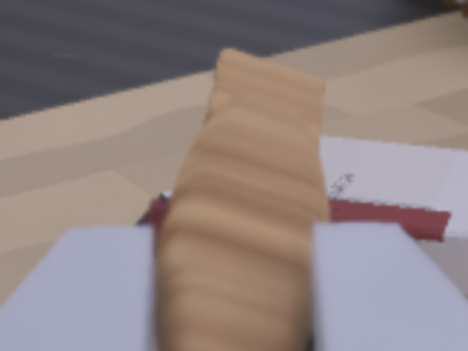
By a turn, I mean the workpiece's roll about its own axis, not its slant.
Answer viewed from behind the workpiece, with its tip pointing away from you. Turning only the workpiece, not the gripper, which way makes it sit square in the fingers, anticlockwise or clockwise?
anticlockwise
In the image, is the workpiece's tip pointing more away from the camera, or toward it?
away
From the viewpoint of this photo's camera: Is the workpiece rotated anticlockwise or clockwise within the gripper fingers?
clockwise
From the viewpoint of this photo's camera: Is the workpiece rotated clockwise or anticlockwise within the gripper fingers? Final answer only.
clockwise
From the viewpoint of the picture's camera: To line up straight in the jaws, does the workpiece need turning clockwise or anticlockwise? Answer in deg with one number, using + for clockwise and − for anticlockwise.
-19
